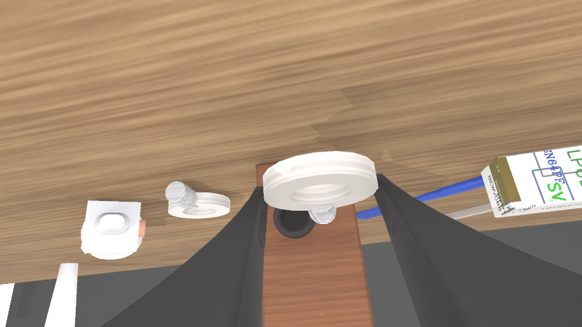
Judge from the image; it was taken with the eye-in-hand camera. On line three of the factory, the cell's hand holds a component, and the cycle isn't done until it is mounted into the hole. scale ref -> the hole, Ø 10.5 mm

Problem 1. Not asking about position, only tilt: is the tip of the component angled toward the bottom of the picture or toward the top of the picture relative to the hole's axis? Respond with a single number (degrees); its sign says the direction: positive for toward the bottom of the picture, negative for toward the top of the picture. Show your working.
Tip at (322, 211)
30 mm back along its center line: (319, 183)
If it were straight, that would be at (323, 186)
The difference has a component of 3.1 px toward the top of the picture
At about 3.49 px/mm, that's 3.1 / 3.49 = 0.9 mm
Its rear end leans asin(0.9 / 30) = 2° that way, so its tip points toward the bottom of the picture
So: 2
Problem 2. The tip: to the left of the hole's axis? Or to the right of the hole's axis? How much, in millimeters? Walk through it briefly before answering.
Tip at (322, 211), hole at (294, 215)
Gap along the axis ≈ 2.9 mm
Pushed straight in, it lands at (322, 212)
Its miss has a component of 28.5 px right
Scale that way ≈ 2.73 px/mm
Offset = 28.5 / 2.73 = 10.4 mm
So: 10.4 mm right
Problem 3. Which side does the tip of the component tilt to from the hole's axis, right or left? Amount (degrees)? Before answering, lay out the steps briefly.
Tip at (322, 211)
30 mm back along its center line: (319, 183)
If it were straight, that would be at (323, 186)
The difference has a component of 4.1 px left
At about 3.67 px/mm, that's 4.1 / 3.67 = 1.1 mm
Its rear end leans asin(1.1 / 30) = 2° that way, so its tip points right
So: 2 deg right
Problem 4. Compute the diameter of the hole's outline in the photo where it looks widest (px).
29
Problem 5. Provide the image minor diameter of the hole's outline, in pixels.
28
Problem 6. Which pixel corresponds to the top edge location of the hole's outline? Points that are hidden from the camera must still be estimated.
(294, 201)
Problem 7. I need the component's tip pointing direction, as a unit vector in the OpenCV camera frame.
[0.12, 0.39, 0.91]
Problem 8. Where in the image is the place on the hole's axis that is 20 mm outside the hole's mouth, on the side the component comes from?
(289, 201)
